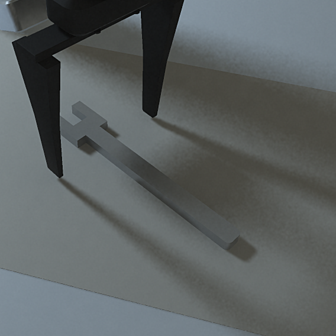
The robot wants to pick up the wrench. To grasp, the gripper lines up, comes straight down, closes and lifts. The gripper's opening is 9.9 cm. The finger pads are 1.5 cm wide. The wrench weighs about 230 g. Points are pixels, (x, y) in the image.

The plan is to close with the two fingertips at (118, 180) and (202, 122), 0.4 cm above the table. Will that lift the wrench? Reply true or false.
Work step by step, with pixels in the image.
Way in: clear.
The fingers overlap it by 0.5 cm from their tips.
Width at the pads: 1.5 cm
Once gripped, the pads press on it head-on.
Weight: about 230 g
Center of mass: (133, 165), 0.3 cm horizontally from the middle of where it's gripped
The pads can hold that.
Answer: true
